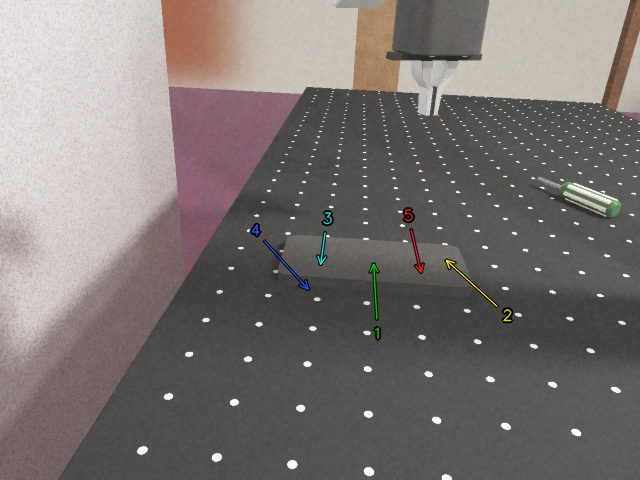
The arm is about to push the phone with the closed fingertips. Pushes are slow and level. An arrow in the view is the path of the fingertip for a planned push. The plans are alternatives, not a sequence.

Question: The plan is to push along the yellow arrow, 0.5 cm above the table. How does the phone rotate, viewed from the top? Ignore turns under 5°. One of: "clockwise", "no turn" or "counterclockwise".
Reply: counterclockwise

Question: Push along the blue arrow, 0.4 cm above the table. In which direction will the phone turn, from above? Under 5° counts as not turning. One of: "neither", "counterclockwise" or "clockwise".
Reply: counterclockwise

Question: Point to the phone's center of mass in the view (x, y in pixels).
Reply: [373, 263]

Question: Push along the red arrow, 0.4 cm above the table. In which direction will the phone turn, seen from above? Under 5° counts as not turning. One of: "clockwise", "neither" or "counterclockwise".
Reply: clockwise
